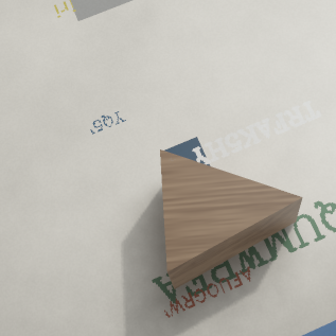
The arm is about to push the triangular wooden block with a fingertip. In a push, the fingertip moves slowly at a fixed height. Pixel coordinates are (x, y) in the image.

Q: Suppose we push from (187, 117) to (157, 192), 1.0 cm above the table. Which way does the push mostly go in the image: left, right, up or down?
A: down

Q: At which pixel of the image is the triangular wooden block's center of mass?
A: (211, 217)

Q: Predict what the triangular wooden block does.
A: It slides, and turns counterclockwise by about 25° (seen from above).
